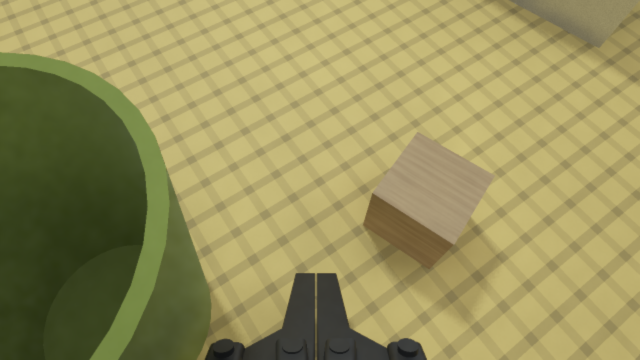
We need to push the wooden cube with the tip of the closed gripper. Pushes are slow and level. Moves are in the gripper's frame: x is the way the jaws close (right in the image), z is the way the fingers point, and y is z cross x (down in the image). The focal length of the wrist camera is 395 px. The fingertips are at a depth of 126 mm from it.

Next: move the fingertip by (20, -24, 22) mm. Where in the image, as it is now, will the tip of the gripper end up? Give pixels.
(371, 202)

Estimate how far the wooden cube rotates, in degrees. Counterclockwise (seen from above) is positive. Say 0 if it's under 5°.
-27
